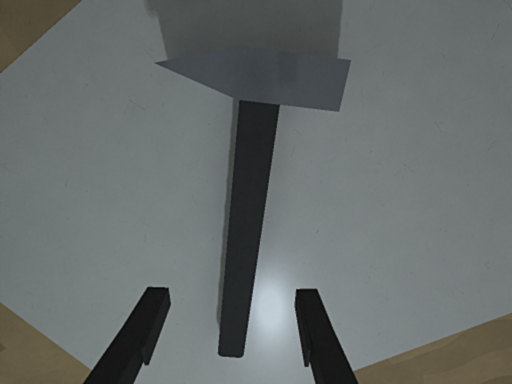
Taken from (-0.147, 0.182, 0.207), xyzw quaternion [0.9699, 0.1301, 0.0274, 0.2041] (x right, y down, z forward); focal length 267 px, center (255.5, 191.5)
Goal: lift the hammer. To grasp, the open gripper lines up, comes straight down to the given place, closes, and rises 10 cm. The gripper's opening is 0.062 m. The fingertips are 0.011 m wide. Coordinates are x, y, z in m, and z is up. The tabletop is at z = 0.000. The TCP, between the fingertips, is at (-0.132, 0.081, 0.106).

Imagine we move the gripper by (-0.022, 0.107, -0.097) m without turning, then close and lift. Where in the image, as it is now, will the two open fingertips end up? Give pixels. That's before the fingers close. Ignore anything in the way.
(202, 60) and (296, 61)

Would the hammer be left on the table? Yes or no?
Yes

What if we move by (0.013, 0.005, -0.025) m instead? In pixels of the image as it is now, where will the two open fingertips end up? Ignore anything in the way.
(206, 260) and (313, 262)

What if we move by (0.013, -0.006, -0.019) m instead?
(201, 282) and (308, 283)

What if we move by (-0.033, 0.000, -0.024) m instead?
(124, 252) and (234, 253)

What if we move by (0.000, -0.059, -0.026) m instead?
(169, 331) and (262, 332)

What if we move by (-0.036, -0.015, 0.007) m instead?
(86, 314) and (216, 315)

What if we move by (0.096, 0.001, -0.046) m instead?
(329, 272) and (419, 273)

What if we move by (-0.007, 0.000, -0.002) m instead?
(157, 290) and (281, 291)
